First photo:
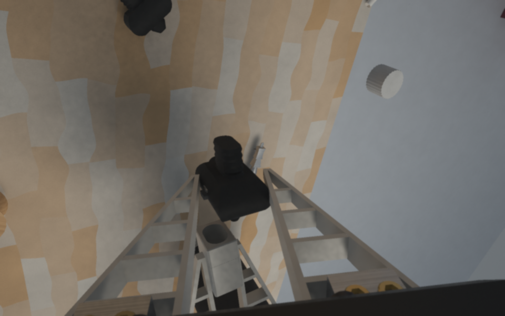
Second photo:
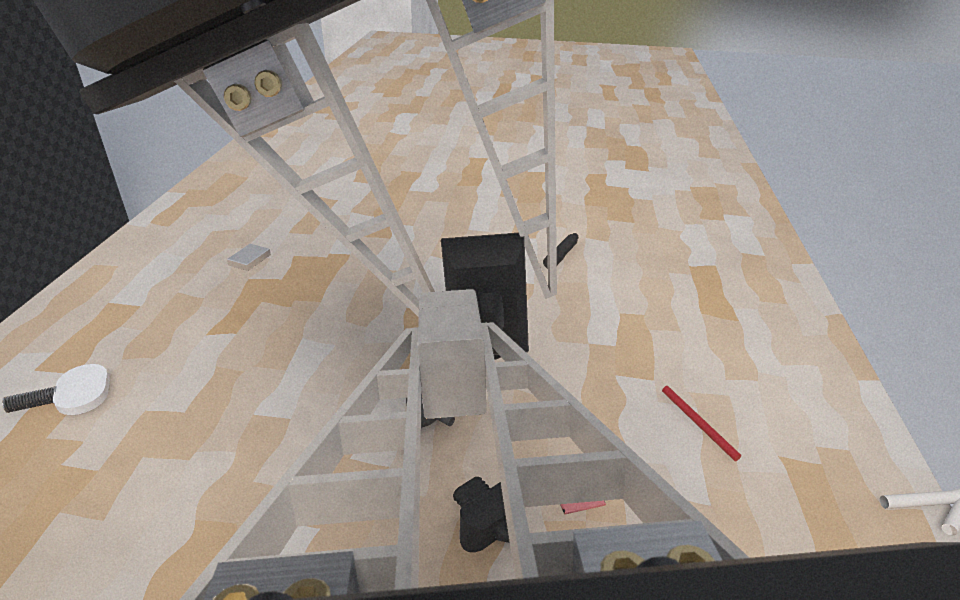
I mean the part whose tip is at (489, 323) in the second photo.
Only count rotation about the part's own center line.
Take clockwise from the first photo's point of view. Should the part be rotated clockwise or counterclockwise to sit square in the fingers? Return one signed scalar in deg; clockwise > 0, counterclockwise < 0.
18

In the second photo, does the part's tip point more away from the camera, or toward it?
toward

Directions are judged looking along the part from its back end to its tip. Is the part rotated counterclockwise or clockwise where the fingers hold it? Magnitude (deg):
counterclockwise, 18°

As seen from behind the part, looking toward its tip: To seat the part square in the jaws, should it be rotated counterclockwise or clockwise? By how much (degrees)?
clockwise, 18°

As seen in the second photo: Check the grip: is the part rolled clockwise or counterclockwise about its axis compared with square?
clockwise
